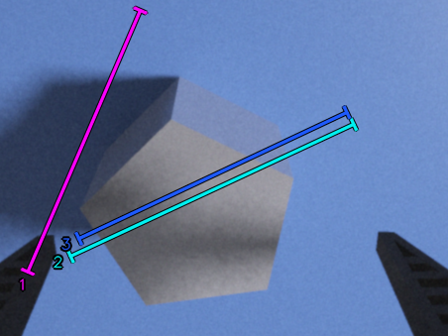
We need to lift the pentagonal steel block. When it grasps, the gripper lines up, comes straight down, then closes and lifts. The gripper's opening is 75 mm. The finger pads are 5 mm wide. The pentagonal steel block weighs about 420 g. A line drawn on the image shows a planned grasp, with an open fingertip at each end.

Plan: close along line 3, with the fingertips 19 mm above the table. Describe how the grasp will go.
It's held firmly, and lifts cleanly.
